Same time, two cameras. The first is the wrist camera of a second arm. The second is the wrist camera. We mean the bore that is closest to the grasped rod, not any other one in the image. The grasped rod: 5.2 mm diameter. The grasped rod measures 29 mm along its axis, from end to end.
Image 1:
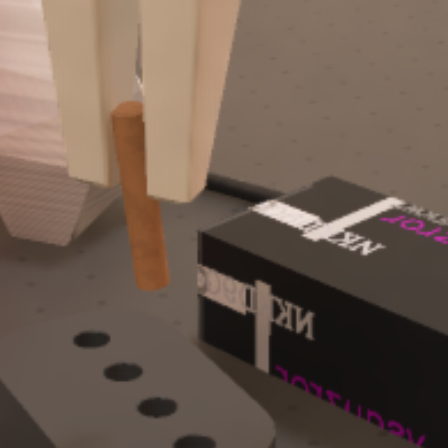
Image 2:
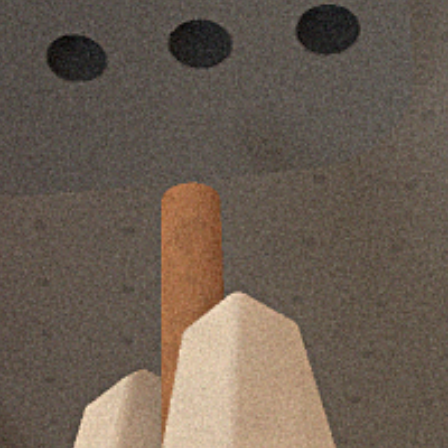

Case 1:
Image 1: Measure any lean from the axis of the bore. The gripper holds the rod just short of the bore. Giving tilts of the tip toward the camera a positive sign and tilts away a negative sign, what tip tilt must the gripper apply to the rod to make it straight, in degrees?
+5°
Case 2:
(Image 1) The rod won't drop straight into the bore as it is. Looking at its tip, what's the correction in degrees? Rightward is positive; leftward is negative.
-5°
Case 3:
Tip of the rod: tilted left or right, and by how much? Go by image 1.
Right by 5°
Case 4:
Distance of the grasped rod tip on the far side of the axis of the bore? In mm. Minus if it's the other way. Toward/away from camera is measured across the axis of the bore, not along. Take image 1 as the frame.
0
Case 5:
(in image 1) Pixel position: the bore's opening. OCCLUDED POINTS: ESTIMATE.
[157, 406]
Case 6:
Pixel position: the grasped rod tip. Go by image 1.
[152, 281]
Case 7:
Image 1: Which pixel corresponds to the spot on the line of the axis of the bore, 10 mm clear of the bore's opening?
[155, 352]
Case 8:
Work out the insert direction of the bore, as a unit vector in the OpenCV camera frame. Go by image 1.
[0.02, 0.86, 0.52]
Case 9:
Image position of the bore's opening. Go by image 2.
[200, 45]
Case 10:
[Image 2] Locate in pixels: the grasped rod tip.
[191, 201]
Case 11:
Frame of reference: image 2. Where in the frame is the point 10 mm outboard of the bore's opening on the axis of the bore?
[196, 109]
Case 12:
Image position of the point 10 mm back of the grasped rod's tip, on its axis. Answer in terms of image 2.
[192, 295]
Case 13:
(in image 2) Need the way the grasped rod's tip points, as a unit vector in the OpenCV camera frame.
[-0.01, -0.73, 0.68]
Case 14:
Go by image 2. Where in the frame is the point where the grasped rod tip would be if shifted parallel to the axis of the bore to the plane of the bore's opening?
[200, 46]
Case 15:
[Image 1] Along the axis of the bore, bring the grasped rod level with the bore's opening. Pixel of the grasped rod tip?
[157, 407]
